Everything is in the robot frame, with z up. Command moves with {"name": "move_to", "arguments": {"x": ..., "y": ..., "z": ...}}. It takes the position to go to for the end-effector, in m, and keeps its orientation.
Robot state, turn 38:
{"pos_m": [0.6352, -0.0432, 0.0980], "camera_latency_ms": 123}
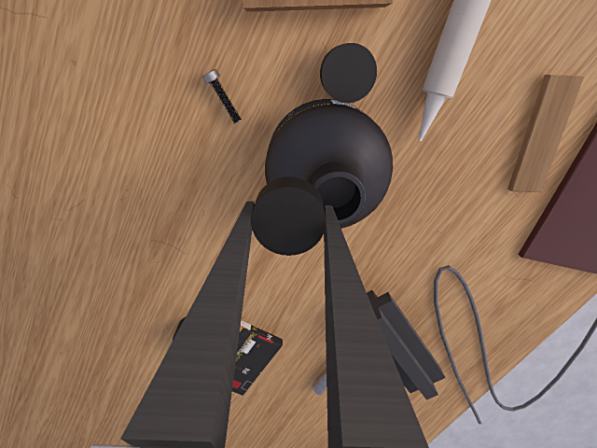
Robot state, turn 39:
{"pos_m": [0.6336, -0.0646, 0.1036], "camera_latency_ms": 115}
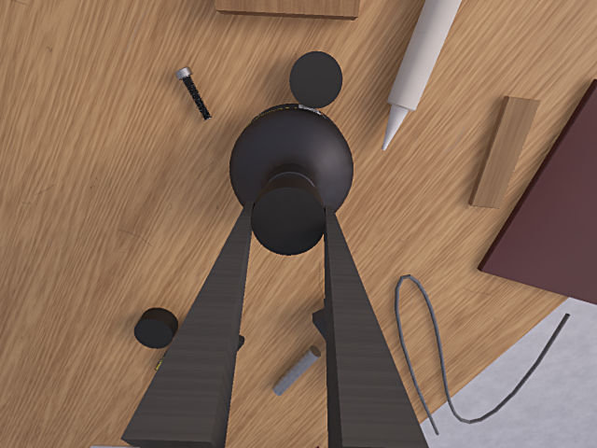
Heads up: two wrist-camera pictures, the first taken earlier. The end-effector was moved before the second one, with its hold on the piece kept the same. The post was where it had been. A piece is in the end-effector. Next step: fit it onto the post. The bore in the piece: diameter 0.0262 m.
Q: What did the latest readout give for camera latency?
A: 115 ms
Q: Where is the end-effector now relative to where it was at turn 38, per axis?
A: [-0.0016, -0.0214, 0.0056]
